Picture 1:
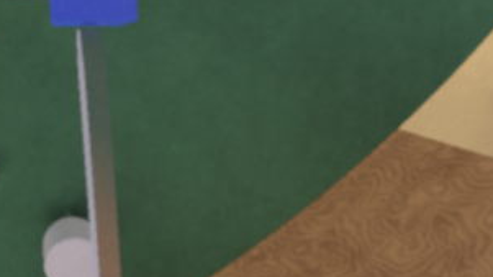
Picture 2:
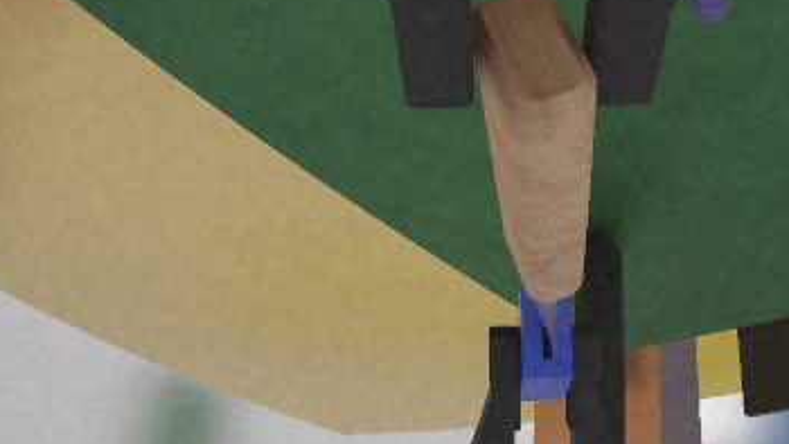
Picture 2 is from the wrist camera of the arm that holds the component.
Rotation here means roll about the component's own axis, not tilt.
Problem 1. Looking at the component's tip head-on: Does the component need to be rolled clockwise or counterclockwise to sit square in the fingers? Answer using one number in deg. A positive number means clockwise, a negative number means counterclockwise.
-19
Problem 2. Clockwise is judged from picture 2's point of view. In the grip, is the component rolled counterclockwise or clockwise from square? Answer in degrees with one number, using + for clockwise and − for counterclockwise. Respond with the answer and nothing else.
-19
